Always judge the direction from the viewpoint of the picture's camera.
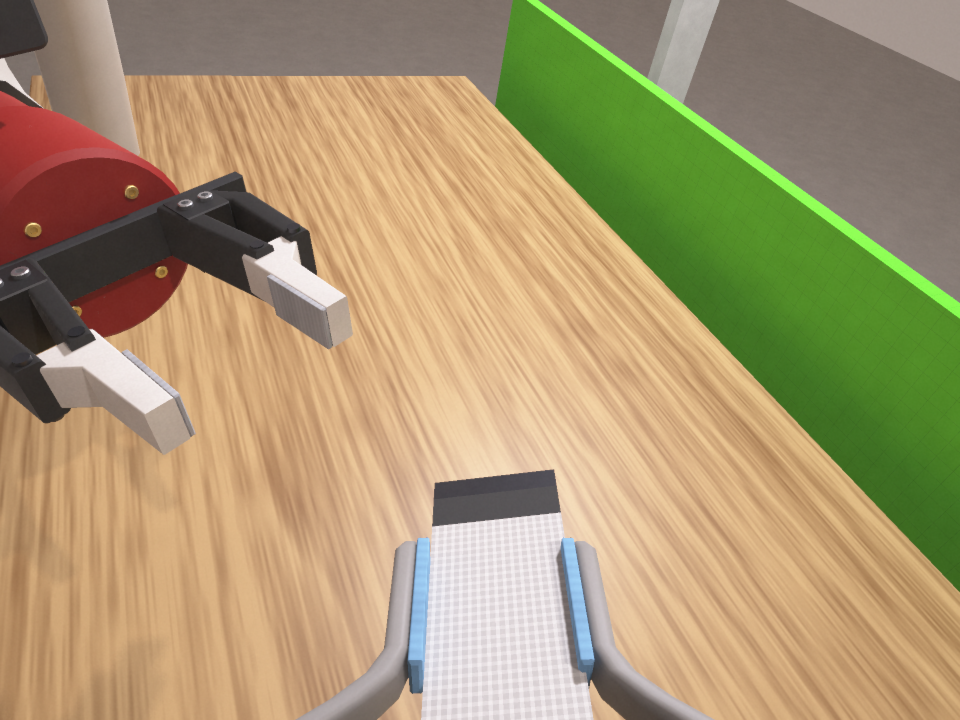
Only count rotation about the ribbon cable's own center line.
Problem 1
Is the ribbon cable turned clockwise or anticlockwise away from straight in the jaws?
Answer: anticlockwise
